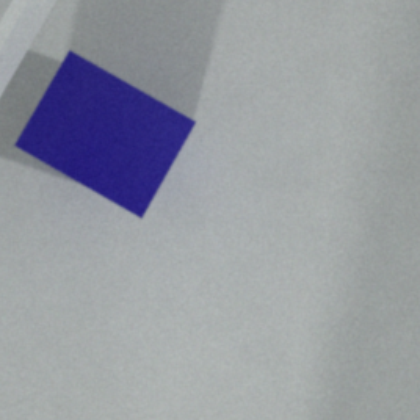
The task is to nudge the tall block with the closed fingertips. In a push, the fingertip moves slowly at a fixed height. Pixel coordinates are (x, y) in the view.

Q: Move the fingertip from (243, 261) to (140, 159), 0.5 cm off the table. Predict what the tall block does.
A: It slides along with almost no turn.
